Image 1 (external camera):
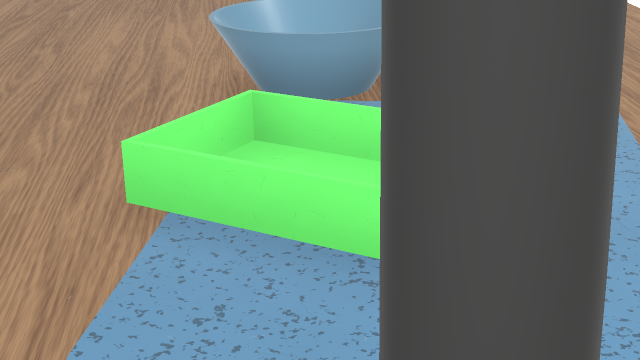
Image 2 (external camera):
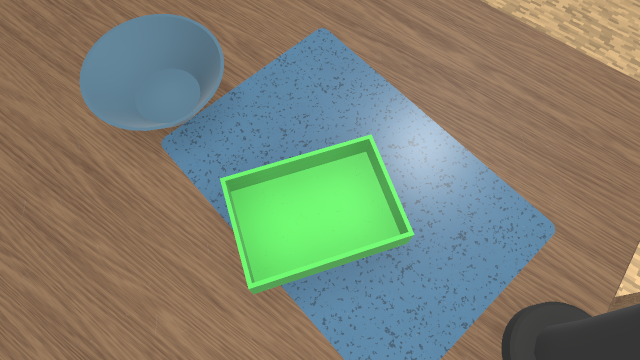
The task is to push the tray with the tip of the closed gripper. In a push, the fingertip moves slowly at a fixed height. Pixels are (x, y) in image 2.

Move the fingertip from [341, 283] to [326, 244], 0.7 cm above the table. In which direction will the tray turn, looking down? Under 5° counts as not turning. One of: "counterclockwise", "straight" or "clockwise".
straight
